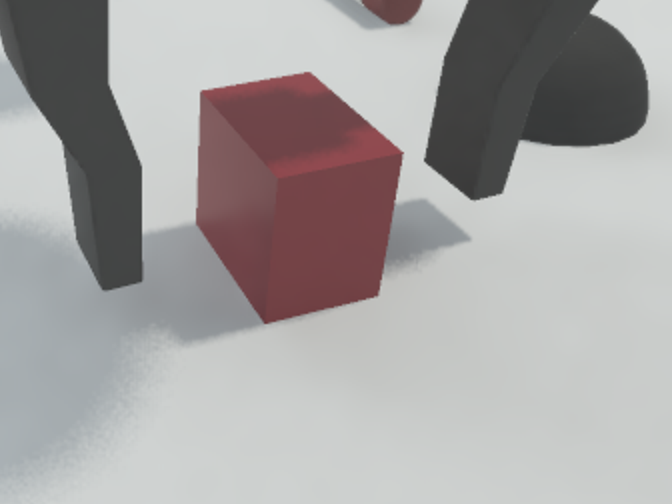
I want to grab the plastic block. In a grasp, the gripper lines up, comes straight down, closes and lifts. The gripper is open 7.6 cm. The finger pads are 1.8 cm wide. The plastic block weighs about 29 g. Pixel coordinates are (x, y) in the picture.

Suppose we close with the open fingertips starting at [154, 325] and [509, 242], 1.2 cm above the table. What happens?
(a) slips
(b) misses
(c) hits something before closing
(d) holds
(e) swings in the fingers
d
